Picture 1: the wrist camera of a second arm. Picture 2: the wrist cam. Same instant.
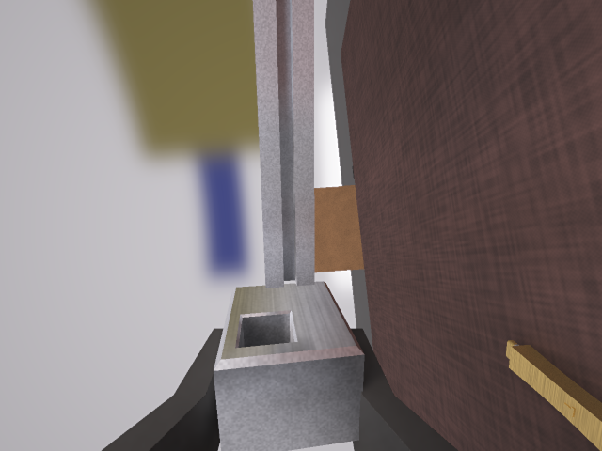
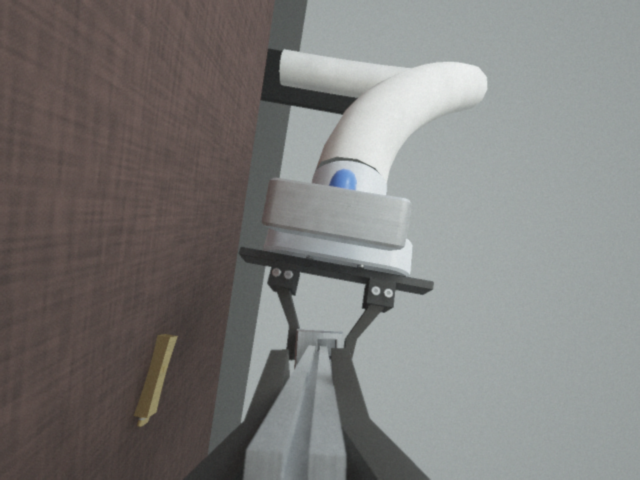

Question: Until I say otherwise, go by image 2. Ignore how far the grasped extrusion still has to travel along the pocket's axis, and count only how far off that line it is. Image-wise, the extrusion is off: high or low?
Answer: Low
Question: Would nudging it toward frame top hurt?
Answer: No
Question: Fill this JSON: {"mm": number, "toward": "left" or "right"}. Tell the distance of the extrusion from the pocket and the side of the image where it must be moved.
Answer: {"mm": 5.3, "toward": "right"}
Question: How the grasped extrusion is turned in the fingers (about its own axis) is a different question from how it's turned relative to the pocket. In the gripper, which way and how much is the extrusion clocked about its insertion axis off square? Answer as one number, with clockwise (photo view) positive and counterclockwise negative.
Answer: 4°
